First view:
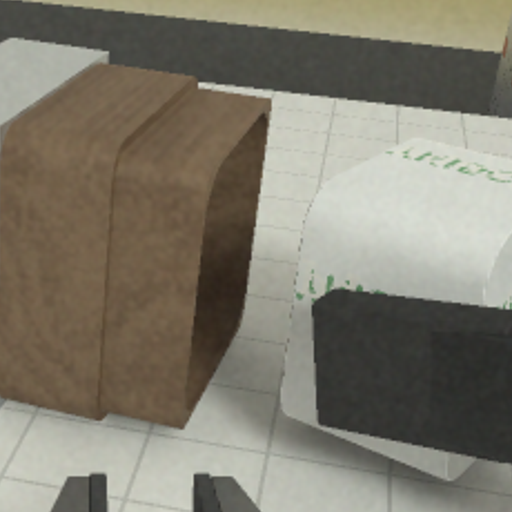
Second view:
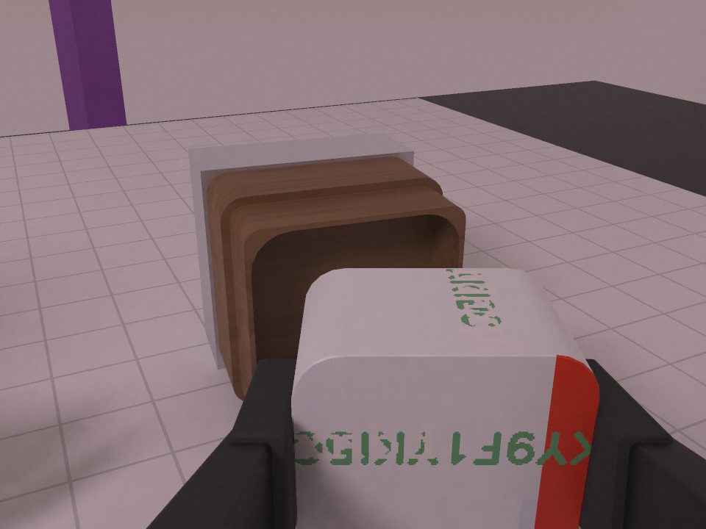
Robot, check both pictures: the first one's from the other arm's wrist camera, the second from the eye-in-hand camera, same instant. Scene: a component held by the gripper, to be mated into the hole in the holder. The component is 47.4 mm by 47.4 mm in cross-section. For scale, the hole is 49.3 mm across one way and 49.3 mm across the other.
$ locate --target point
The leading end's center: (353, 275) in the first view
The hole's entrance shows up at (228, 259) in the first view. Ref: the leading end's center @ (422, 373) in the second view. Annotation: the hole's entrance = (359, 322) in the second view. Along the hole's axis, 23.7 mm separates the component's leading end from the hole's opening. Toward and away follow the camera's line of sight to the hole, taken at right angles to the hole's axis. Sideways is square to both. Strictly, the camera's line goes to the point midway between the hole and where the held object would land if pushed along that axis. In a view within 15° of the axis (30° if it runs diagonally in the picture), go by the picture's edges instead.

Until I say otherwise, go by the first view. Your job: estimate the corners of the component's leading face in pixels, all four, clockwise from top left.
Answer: (306, 188), (429, 128), (390, 343), (274, 428)
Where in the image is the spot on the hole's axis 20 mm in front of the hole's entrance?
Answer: (330, 278)
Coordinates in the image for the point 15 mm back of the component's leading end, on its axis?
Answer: (426, 298)
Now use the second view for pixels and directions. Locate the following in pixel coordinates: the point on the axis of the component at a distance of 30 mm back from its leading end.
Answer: (438, 470)
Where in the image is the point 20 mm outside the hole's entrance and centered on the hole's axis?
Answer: (393, 366)
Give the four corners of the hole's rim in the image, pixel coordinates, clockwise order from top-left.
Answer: (248, 236), (462, 209), (449, 391), (260, 430)
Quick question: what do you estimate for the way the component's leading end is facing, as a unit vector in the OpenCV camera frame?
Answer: [0.00, -0.39, 0.92]
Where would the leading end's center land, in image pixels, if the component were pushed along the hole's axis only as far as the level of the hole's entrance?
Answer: (379, 321)
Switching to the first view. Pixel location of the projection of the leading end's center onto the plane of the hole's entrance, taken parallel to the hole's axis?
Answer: (233, 252)
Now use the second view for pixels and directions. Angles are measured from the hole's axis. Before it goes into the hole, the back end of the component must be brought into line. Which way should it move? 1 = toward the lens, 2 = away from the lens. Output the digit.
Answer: 2
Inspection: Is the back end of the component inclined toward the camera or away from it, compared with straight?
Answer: The back end is inclined 12° toward the camera.
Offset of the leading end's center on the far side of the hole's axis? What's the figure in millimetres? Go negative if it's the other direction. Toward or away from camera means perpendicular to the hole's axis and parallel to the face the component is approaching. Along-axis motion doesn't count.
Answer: 3.3
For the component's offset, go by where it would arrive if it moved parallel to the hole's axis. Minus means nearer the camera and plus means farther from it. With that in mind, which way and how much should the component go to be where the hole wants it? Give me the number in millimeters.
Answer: -3.3 mm
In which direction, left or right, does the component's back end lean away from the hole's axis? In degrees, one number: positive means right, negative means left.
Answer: -16
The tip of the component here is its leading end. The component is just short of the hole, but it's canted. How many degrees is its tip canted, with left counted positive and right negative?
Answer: -16°
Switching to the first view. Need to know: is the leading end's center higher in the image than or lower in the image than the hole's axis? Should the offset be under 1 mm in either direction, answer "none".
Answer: Higher
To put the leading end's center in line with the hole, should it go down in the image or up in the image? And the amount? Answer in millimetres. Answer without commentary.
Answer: Down, 1.4 mm
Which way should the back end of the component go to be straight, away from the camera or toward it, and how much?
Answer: Away from the camera, 19 degrees.
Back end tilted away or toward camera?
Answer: toward
